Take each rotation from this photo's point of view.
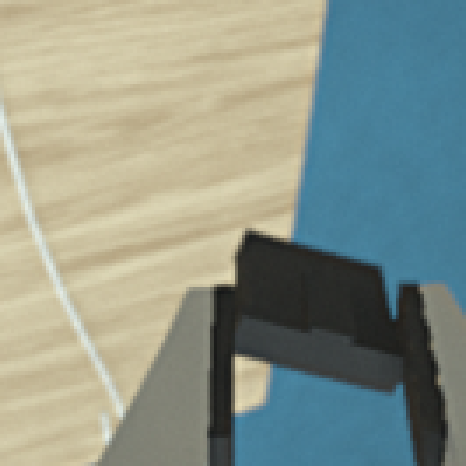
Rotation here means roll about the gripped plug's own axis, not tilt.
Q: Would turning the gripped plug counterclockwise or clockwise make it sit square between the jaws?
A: counterclockwise

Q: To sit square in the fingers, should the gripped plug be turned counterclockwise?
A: yes
